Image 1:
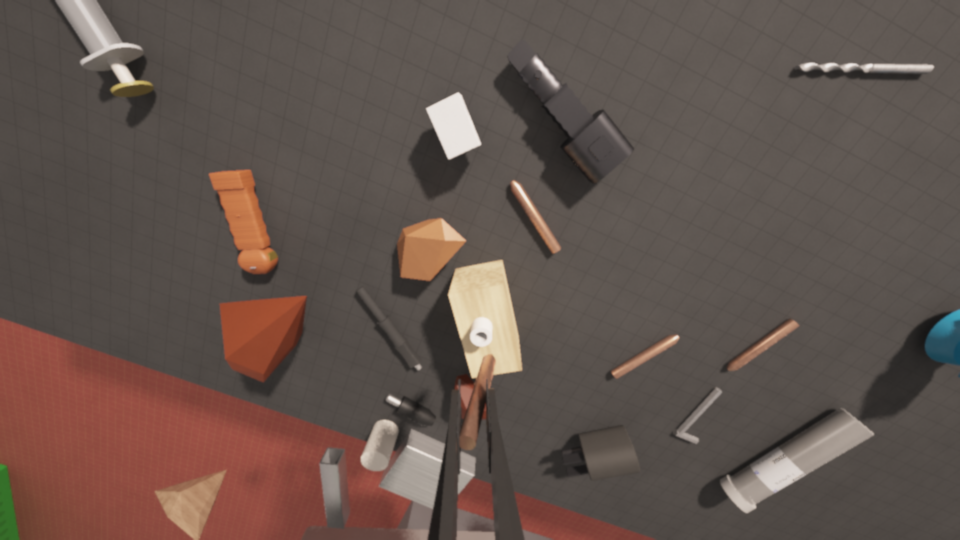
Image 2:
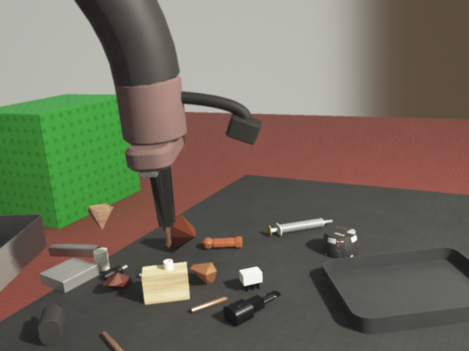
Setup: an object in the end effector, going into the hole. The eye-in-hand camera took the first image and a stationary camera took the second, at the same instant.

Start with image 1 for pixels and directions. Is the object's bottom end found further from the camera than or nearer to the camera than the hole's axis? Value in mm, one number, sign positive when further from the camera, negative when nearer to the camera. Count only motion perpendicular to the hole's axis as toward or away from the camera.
-4.6

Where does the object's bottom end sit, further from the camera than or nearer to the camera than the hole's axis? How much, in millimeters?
Nearer, 4.6 mm

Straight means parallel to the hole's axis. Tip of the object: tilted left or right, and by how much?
Right by 8.6°

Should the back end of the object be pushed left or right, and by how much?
Right, 8.6°
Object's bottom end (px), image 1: [490, 355]
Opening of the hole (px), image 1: [481, 337]
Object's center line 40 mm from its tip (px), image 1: [472, 421]
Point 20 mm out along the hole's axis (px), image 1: [479, 360]
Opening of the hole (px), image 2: [167, 261]
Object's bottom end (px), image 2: [168, 246]
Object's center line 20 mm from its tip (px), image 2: [167, 231]
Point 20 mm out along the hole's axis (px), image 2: [166, 246]
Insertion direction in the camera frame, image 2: [0.06, 0.96, 0.27]
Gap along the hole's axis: 21.9 mm
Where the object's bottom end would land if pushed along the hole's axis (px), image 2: [170, 262]
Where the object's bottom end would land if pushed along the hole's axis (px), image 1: [491, 330]
